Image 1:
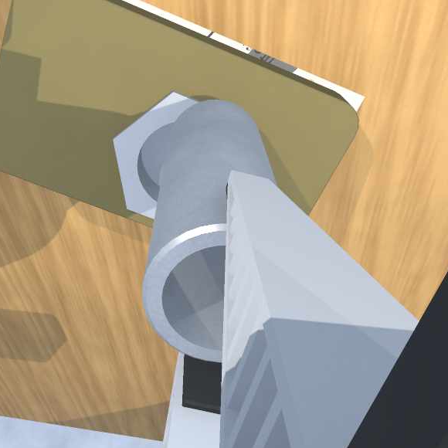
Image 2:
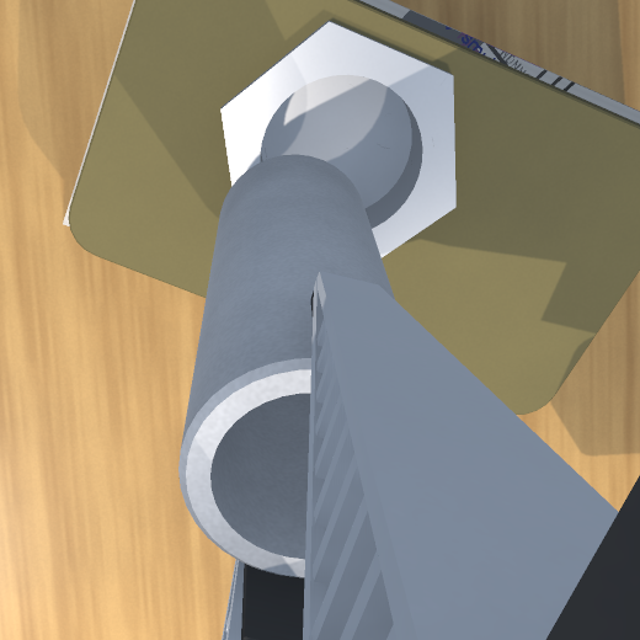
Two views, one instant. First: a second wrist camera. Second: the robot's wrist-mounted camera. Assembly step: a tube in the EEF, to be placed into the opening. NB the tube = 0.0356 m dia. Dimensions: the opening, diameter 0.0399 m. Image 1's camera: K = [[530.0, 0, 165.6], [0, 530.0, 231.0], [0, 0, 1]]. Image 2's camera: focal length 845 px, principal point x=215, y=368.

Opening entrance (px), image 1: x=184, y=167
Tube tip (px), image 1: x=214, y=145
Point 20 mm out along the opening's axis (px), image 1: x=182, y=186
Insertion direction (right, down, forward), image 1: [0.06, -0.46, 0.88]
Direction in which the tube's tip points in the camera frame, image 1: [0.06, -0.46, 0.89]
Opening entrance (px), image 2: x=340, y=159
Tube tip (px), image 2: x=292, y=227
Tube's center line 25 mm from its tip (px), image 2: x=294, y=264
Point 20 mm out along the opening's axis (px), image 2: x=347, y=180
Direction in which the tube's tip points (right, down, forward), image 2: [0.06, -0.47, 0.88]
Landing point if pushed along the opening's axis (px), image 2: x=291, y=213
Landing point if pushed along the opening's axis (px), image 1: x=213, y=136

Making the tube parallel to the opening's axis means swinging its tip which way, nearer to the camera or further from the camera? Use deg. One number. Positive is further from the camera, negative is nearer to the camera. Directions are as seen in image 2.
0

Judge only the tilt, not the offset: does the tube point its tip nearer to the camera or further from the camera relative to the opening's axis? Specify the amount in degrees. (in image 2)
0°

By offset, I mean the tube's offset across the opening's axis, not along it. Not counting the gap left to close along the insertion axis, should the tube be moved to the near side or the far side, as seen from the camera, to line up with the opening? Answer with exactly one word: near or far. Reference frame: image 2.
near
